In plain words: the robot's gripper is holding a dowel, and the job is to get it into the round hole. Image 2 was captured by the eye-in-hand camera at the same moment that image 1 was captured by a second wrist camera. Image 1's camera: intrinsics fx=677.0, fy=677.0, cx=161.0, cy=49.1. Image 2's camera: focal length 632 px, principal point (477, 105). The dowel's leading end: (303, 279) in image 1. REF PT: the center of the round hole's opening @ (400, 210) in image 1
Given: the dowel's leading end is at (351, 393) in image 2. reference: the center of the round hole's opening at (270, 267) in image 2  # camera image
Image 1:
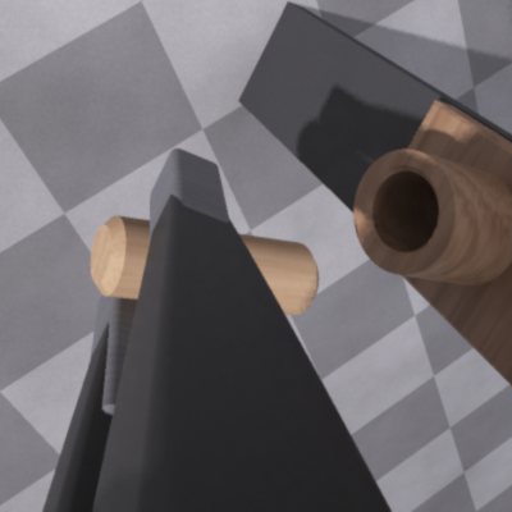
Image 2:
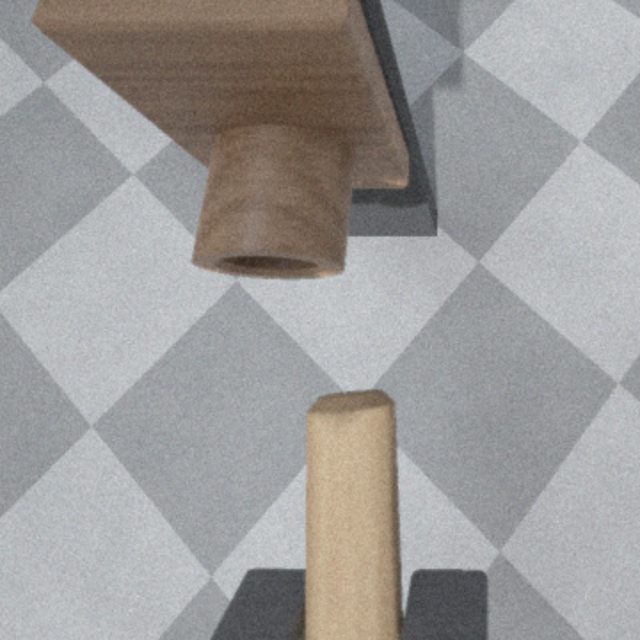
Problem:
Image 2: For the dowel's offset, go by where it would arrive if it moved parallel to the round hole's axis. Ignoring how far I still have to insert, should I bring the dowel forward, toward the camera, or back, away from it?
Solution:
I should bring it back.

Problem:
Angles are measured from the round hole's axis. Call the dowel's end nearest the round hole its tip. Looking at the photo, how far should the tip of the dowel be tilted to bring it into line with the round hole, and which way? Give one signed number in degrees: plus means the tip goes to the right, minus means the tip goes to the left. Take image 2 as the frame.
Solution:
6°

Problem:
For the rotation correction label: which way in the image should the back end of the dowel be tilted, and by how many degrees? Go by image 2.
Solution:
Left, 6°

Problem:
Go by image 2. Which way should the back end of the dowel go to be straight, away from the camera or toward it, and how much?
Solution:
Toward the camera, 4 degrees.

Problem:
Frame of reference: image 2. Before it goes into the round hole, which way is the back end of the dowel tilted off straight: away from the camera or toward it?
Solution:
The back end is tilted 4° away from the camera.

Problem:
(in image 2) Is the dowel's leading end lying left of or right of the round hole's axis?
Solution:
right
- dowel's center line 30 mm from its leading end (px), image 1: (125, 256)
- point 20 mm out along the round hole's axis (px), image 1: (312, 190)
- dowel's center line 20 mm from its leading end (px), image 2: (354, 585)
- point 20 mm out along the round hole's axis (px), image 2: (248, 427)
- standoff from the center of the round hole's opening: 16.1 mm
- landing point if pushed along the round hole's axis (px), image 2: (361, 262)
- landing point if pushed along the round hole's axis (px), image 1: (374, 289)
